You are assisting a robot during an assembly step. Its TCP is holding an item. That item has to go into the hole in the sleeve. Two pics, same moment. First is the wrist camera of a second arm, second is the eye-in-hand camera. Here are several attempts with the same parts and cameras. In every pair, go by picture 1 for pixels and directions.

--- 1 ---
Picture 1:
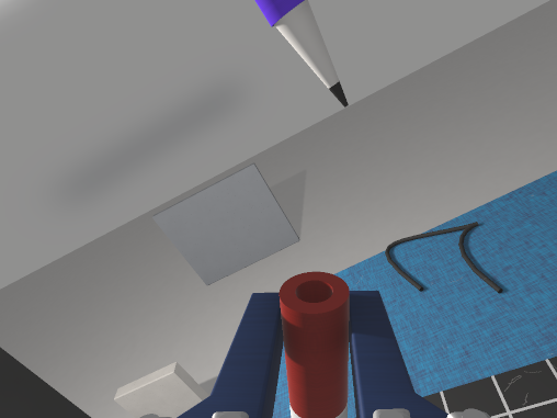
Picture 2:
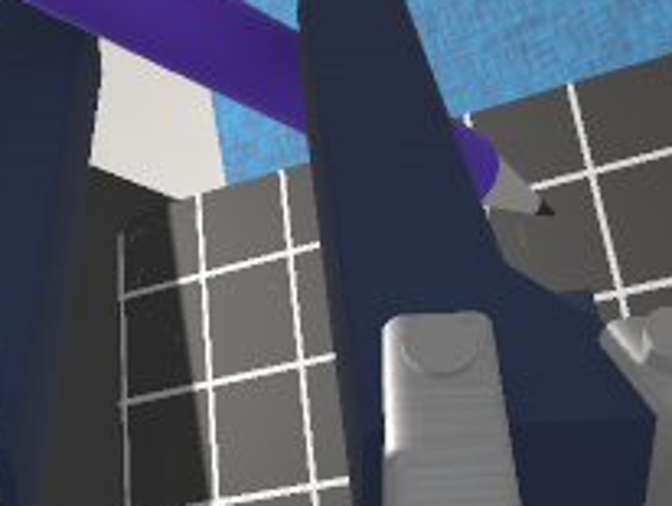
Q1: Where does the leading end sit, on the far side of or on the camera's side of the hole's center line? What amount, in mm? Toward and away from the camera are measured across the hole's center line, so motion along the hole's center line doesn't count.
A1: 5 mm to the far side
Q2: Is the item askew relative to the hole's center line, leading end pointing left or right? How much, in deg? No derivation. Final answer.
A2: 31.9 deg right
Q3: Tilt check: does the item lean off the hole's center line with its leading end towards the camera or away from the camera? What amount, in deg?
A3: 2.2 deg towards
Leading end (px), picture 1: [346, 106]

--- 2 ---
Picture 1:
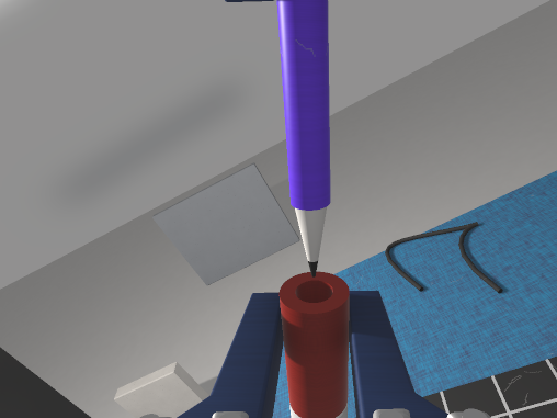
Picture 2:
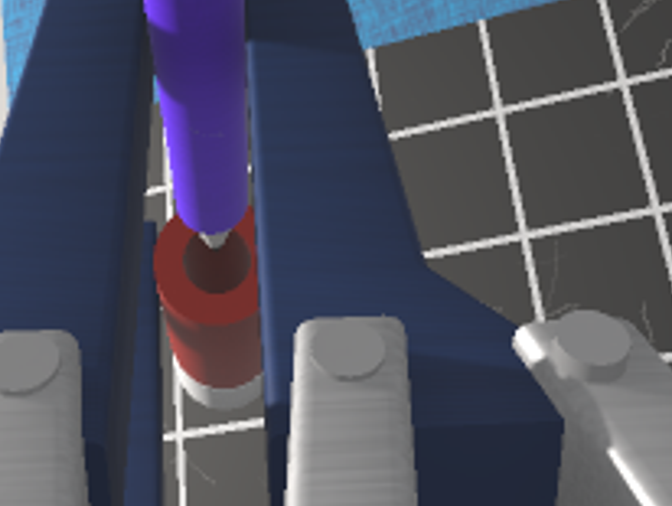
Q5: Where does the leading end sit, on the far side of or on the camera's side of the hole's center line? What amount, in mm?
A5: 0 mm
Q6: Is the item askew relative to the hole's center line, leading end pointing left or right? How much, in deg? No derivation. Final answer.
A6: 0.0 deg
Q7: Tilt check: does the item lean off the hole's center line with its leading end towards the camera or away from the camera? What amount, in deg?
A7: 0.0 deg
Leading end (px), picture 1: [313, 276]

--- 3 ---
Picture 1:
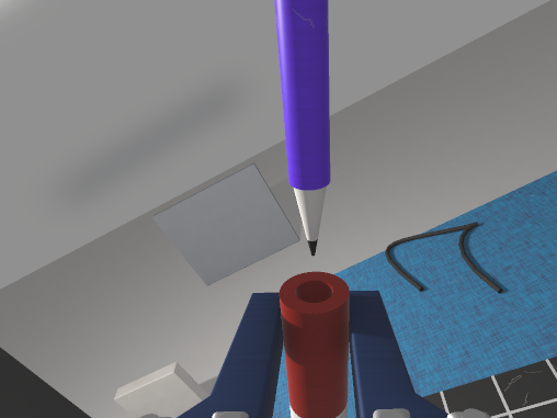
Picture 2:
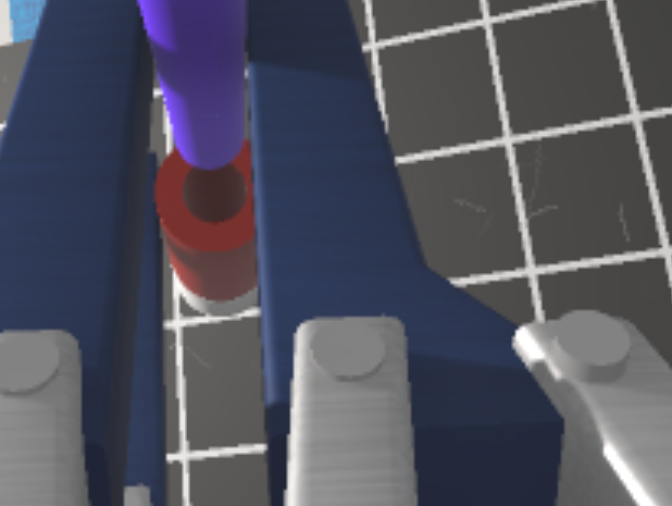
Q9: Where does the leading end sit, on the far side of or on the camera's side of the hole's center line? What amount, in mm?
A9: 2 mm to the far side
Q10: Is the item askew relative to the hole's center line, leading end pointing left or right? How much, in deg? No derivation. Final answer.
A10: 0.3 deg right
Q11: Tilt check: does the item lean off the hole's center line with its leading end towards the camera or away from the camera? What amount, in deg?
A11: 5.7 deg away
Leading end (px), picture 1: [313, 254]

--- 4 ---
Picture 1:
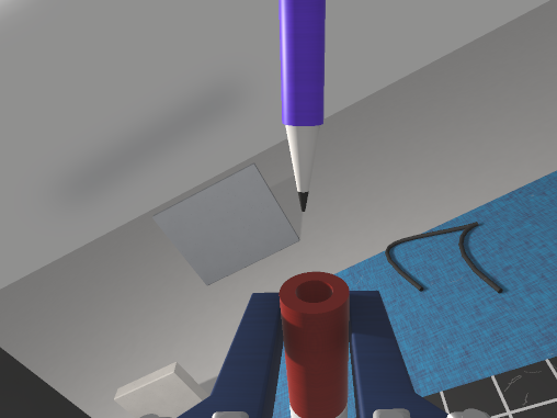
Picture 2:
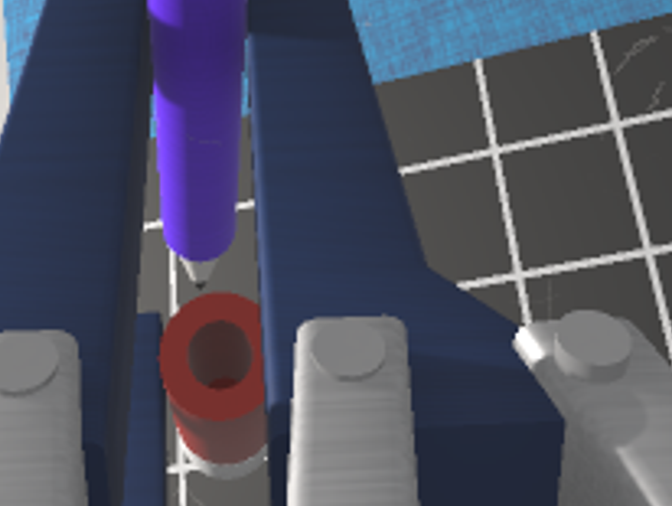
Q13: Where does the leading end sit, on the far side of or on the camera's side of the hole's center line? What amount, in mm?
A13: 5 mm to the far side
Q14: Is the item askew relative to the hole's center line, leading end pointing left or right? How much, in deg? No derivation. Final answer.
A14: 2.4 deg left
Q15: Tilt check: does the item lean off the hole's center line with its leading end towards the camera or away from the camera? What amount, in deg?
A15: 4.9 deg towards
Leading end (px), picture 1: [303, 210]

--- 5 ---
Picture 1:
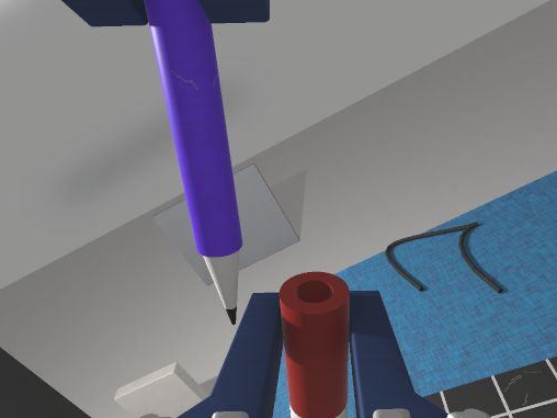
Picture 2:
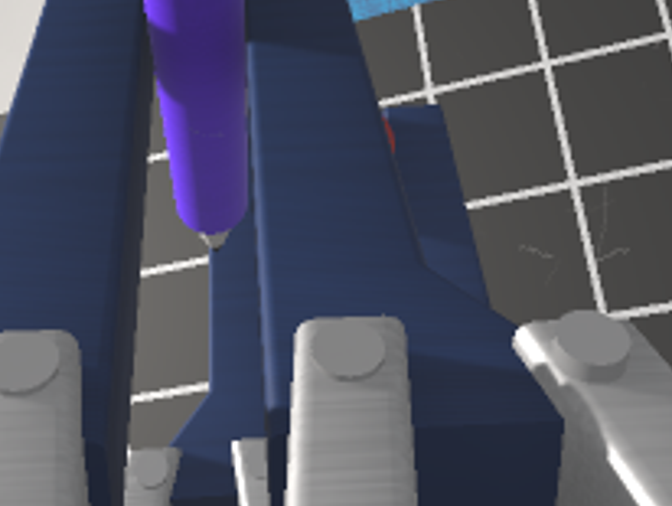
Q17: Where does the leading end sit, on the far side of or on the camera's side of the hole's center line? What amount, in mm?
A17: 12 mm to the camera's side
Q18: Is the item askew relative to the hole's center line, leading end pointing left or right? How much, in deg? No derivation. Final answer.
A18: 0.0 deg
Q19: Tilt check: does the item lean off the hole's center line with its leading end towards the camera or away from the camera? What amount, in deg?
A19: 0.0 deg
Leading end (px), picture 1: [233, 323]

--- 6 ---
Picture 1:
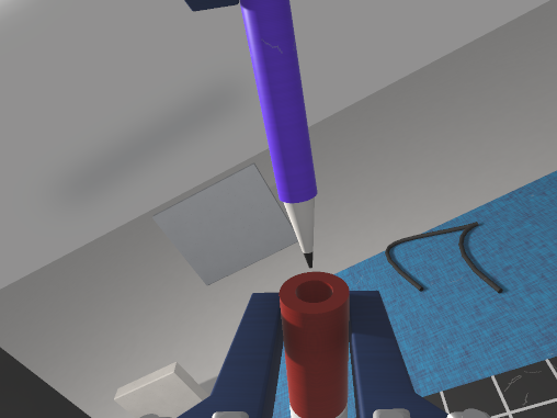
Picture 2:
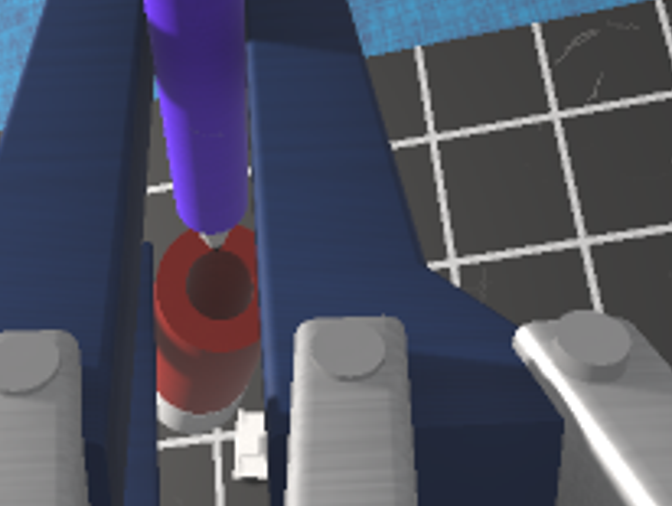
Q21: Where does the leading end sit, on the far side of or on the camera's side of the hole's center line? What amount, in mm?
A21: 4 mm to the far side
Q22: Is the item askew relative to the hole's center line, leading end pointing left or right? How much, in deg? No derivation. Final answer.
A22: 6.1 deg right
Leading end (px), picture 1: [310, 267]
